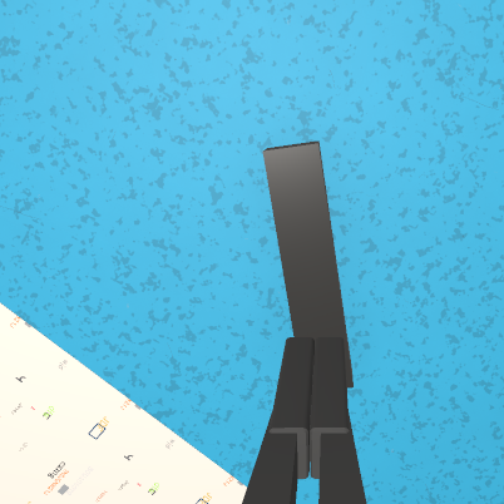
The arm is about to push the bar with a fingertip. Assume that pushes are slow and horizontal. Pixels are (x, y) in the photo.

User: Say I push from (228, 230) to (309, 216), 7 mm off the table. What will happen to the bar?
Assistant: It slides, and turns clockwise by about 20° (seen from above).
